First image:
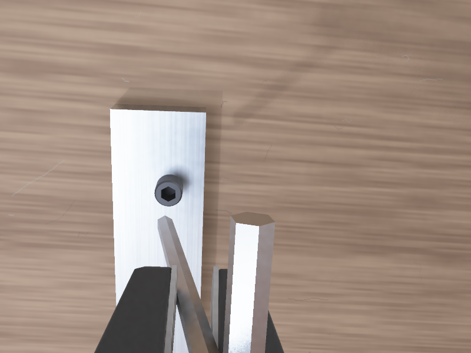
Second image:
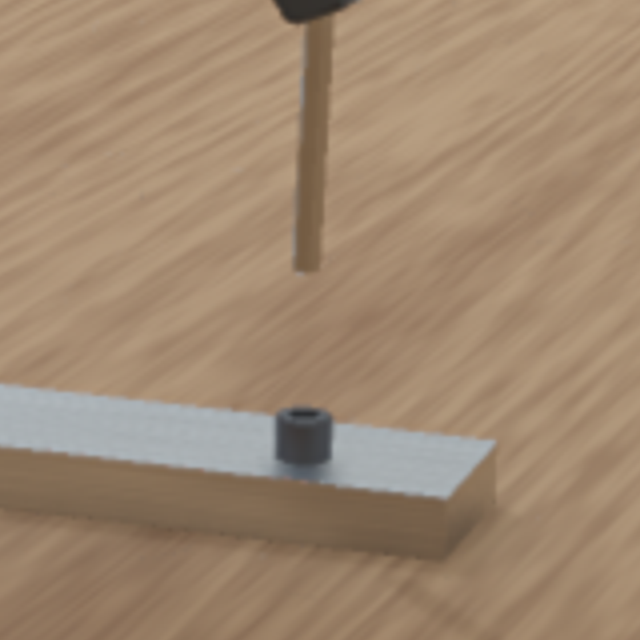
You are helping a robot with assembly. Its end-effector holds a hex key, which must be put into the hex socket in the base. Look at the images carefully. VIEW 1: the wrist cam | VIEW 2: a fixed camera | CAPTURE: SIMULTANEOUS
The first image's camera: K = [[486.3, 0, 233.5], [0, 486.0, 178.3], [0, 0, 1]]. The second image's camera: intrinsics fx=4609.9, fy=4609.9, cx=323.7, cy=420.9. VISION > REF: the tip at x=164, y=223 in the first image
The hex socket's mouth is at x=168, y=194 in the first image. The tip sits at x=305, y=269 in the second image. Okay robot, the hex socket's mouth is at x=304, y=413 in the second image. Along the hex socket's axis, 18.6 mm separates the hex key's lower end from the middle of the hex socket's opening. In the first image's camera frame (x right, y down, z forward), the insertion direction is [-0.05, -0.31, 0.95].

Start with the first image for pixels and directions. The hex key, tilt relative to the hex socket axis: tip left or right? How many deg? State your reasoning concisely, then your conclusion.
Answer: Tip at x=164, y=223
30 mm back along its center line: x=182, y=280
If it were straight, that would be at x=150, y=293
The difference has a component of 28.4 px right
At about 5.94 px/mm, that's 28.4 / 5.94 = 4.8 mm
Its rear end leans asin(4.8 / 30) = 9° that way, so its tip points left
Final answer: 9° left
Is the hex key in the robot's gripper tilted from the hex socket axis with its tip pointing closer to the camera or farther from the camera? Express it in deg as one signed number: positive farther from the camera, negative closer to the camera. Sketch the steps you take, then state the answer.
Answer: Tip at x=164, y=223
30 mm back along its center line: x=182, y=280
If it were straight, that would be at x=150, y=293
The difference has a component of 16.5 px closer to the camera
At about 5.22 px/mm, that's 16.5 / 5.22 = 3.2 mm
Its rear end leans asin(3.2 / 30) = 6° that way, so its tip points farther from the camera
Final answer: +6
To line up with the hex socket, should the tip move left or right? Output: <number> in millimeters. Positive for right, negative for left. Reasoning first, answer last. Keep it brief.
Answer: Tip at x=164, y=223, hex socket at x=168, y=194
Gap along the axis ≈ 18.6 mm
Pushed straight in, it lands at x=170, y=194
Its miss has a component of 2.2 px right
Scale that way ≈ 3.82 px/mm
Offset = 2.2 / 3.82 = 0.6 mm
Final answer: -0.6
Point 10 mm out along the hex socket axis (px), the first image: x=165, y=208
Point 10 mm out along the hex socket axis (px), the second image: x=306, y=336
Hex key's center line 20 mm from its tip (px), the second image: x=313, y=119
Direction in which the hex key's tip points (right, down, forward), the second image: [-0.05, 0.88, 0.47]
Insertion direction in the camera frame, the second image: [-0.03, 0.96, 0.29]
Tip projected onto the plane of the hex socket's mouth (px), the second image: x=301, y=414
